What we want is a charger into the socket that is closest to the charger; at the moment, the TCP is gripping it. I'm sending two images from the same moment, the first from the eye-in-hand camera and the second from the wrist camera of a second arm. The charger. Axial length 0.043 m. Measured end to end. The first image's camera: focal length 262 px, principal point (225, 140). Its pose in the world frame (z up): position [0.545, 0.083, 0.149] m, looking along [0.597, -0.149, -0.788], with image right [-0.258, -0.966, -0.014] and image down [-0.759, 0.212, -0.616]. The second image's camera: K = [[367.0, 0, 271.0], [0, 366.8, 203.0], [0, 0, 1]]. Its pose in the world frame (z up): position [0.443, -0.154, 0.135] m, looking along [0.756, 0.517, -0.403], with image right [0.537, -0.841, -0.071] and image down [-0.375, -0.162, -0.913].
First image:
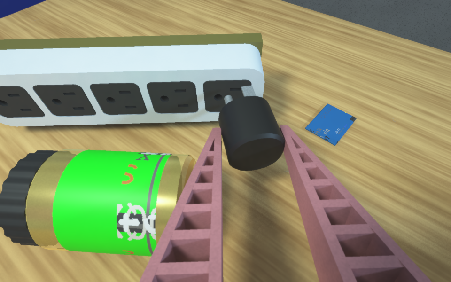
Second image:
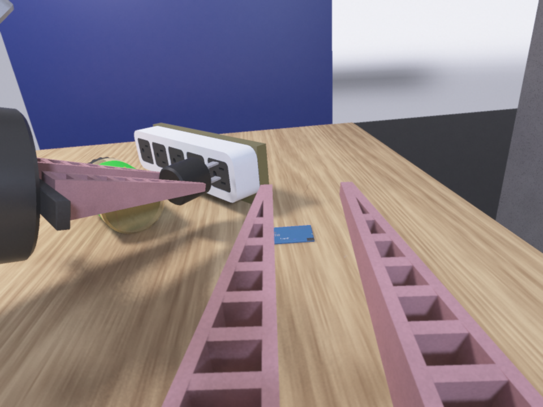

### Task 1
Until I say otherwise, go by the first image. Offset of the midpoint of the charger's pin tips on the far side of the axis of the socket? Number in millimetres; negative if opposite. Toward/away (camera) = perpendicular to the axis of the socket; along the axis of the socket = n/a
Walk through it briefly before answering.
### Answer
The first image: tip at (237, 96), socket at (227, 97)
The second image: tip at (212, 169), socket at (218, 175)
Let g be the gap along the axis, d the offset away from the first image's camera, and s the offset to the right in the first image
s ≈ 6.3 mm
In the first image it looks -0.4 mm out along the axis: 0.68 g + 0.74 d - 0.02 s = -0.4
In the second image it looks -6.1 mm across the axis (down is positive): 0.95 d + 0.33 s = -6.1
Solving: g = 9.0 mm, d = -8.6 mm
So: -8.6
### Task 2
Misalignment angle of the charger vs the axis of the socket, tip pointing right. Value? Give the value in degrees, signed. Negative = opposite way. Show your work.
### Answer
Tip at (237, 96)
30 mm back along its center line: (250, 134)
If it were straight, that would be at (240, 135)
The difference has a component of 9.8 px right
At about 1.92 px/mm, that's 9.8 / 1.92 = 5.1 mm
Its rear end leans asin(5.1 / 30) = 10° that way, so its tip points left
So: -10
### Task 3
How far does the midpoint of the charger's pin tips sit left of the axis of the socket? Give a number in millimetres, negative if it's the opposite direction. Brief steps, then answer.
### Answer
Tip at (237, 96), socket at (227, 97)
Gap along the axis ≈ 9.0 mm
Pushed straight in, it lands at (236, 86)
Its miss has a component of 10.0 px right
Scale that way ≈ 1.6 px/mm
Offset = 10.0 / 1.6 = 6.2 mm
So: -6.2
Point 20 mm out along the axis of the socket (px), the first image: (228, 120)
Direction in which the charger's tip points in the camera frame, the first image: [-0.20, -0.78, 0.60]
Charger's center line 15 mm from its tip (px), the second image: (199, 175)
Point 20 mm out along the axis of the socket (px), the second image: (199, 181)
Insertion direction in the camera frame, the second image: [0.72, -0.33, 0.61]
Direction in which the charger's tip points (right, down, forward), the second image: [0.59, -0.37, 0.72]
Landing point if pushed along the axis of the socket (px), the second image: (221, 166)
